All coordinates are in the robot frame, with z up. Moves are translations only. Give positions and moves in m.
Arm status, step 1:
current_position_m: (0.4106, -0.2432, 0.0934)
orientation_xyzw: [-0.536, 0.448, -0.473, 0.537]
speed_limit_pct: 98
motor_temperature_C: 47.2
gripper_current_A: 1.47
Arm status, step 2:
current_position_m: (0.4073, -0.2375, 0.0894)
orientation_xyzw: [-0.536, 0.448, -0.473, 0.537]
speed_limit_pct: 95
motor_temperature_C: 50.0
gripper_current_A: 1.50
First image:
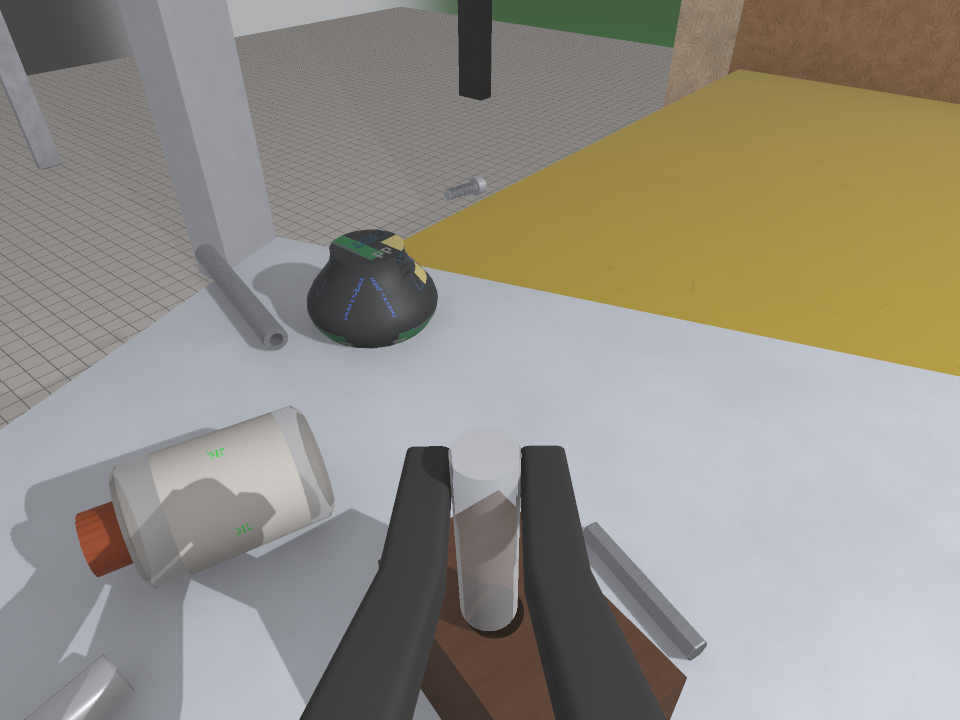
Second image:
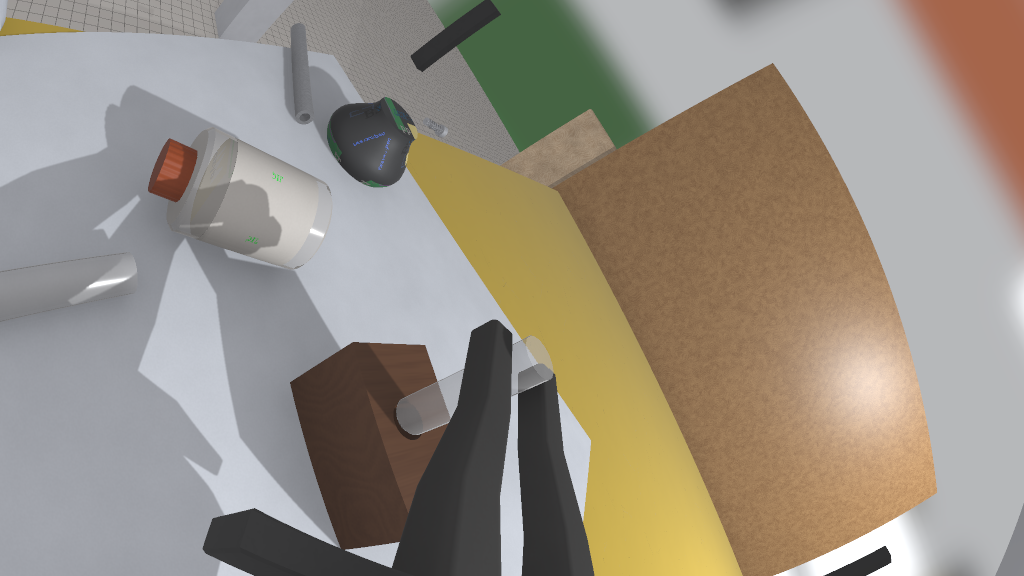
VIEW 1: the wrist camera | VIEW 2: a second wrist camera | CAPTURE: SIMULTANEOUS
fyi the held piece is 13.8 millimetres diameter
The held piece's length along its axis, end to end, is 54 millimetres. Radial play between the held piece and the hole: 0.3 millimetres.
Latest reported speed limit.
95%
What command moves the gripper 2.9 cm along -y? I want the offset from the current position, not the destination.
(0.0000, -0.0290, 0.0000)
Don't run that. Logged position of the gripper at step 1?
(0.4106, -0.2432, 0.0934)
